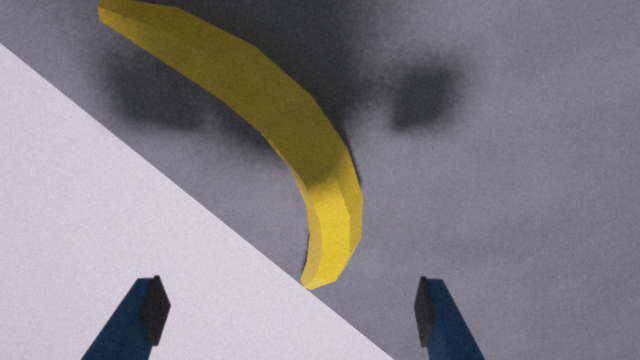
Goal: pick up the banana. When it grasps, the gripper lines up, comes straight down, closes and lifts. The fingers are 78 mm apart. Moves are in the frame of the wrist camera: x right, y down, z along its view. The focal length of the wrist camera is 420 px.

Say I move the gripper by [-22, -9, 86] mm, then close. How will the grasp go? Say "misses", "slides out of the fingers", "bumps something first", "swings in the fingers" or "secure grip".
bumps something first

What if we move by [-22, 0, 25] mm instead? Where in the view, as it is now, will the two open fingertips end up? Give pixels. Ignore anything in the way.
[133, 272] and [342, 273]

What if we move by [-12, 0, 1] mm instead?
[127, 289] and [376, 290]
